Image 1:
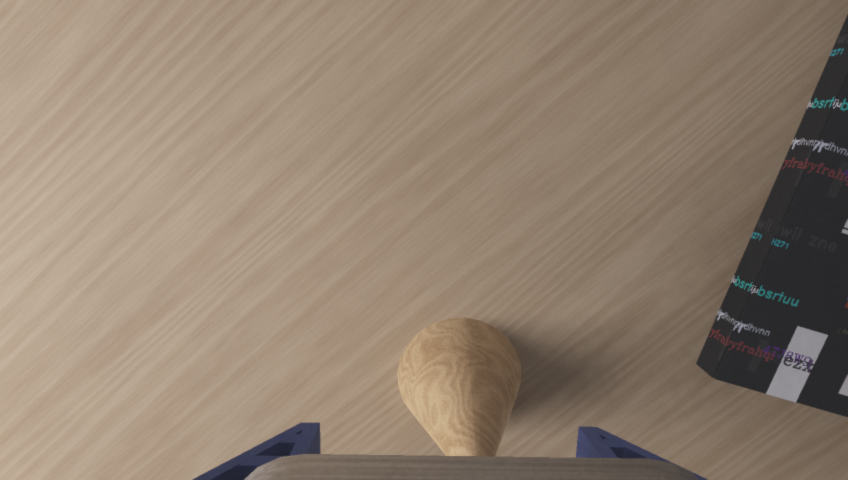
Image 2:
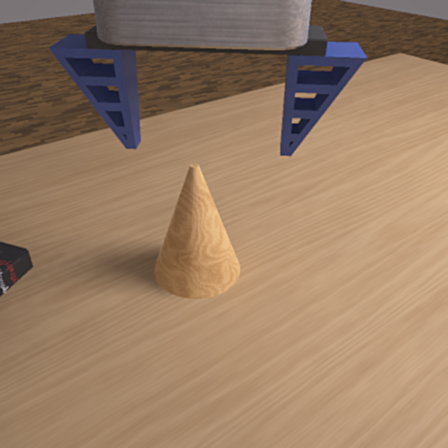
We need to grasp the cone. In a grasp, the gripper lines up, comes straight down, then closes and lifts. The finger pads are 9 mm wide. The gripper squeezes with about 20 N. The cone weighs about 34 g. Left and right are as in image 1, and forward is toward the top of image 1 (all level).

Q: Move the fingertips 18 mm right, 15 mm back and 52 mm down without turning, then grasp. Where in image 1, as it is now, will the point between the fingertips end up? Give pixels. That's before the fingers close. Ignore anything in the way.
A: [491, 395]

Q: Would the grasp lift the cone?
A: No

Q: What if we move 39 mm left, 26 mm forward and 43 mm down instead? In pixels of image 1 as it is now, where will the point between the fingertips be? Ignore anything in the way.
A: [316, 287]

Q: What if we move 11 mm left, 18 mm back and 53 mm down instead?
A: [408, 401]

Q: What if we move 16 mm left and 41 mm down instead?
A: [392, 369]
